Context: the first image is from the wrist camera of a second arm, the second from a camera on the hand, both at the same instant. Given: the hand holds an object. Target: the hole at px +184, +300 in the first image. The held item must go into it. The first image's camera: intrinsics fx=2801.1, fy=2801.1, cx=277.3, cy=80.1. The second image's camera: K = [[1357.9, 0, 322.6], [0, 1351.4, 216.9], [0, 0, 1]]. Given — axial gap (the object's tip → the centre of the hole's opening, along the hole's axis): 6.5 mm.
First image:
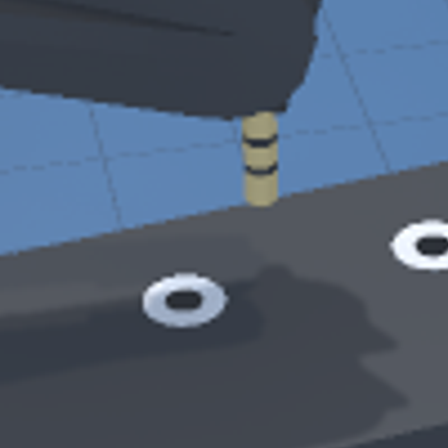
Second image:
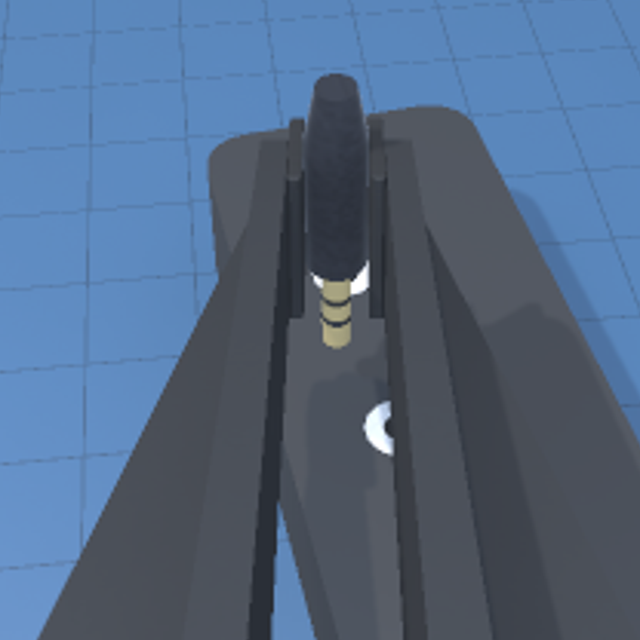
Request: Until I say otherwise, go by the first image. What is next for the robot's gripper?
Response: Move the object 8.3 mm left and 8.0 mm closer to the camera. Then slide it straight in.
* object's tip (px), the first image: [261, 200]
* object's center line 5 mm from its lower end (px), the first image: [260, 160]
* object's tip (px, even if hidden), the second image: [336, 339]
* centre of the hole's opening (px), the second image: [399, 427]
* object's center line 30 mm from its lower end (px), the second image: [336, 155]
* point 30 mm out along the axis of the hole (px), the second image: [408, 254]
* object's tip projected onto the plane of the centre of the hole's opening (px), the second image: [336, 373]
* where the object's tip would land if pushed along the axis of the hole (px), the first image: [263, 251]
